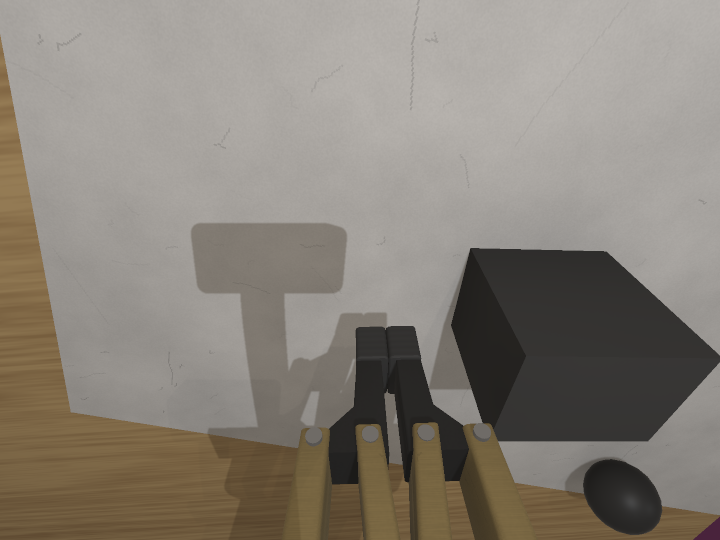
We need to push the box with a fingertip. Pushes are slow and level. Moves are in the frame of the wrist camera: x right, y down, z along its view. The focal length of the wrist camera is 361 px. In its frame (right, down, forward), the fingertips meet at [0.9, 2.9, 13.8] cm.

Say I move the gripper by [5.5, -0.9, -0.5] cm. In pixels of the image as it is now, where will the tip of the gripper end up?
[535, 323]

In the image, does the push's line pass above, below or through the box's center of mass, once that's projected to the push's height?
Above it

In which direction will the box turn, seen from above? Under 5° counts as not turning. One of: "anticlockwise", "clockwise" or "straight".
clockwise

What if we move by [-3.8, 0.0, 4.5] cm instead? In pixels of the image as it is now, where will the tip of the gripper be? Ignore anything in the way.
[303, 326]

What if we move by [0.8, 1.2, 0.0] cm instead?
[406, 375]

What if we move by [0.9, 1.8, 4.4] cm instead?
[396, 361]

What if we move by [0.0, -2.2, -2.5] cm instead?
[389, 292]
